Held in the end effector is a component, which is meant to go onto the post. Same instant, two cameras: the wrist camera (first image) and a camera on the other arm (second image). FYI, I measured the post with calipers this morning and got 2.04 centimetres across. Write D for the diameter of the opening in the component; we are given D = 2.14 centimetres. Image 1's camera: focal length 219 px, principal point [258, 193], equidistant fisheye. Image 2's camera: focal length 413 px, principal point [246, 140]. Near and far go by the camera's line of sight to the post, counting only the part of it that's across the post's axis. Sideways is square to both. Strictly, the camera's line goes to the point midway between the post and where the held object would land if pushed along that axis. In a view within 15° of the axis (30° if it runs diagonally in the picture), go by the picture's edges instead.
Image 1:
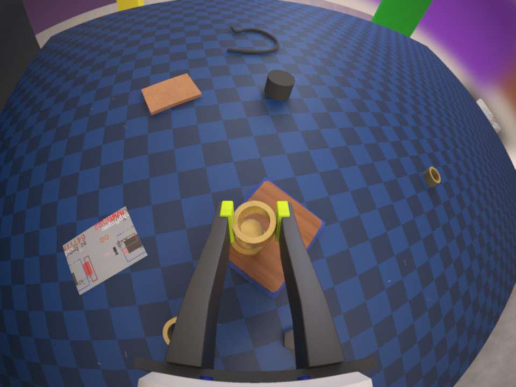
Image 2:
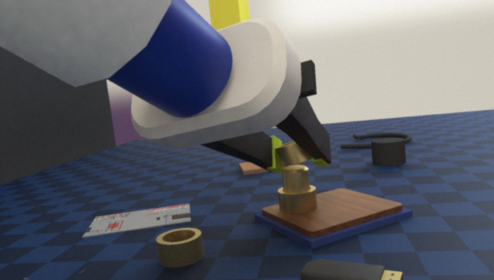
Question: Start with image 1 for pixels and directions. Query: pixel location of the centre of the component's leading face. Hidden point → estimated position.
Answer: [255, 227]
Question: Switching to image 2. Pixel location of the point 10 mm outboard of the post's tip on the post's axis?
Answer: [293, 154]
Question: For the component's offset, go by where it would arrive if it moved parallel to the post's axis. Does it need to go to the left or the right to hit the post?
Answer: left
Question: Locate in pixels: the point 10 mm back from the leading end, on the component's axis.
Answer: [294, 148]
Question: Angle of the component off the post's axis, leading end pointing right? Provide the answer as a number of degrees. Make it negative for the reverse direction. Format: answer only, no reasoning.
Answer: 13
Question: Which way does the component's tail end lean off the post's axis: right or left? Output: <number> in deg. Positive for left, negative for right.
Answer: 13
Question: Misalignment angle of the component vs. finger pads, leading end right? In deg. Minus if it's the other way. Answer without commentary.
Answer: 5
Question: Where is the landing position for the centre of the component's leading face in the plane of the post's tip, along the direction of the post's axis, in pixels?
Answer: [299, 166]
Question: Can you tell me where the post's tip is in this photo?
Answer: [294, 167]
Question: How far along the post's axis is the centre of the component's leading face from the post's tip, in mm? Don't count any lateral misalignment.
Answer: 4.3 mm
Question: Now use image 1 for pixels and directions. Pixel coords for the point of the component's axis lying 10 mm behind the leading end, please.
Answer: [254, 223]
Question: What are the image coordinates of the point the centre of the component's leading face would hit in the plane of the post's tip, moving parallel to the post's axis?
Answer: [254, 228]
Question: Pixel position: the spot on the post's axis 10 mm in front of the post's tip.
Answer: [252, 227]
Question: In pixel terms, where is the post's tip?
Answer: [250, 231]
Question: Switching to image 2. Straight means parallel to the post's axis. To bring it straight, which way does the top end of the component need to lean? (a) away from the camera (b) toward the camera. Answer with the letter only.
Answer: b
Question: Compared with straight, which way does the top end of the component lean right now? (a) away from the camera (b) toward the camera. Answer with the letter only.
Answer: a
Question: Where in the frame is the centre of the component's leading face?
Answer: [298, 161]
